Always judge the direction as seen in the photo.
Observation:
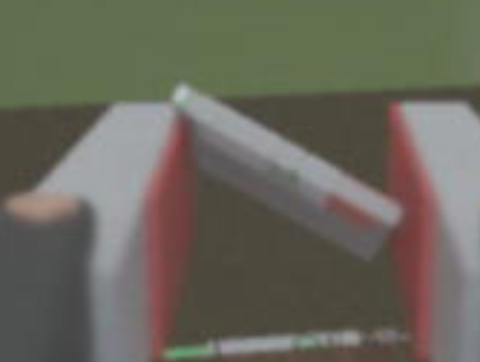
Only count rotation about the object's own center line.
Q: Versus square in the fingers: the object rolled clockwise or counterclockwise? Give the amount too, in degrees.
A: Clockwise, 30°

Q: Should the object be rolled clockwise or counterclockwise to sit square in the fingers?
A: Counterclockwise
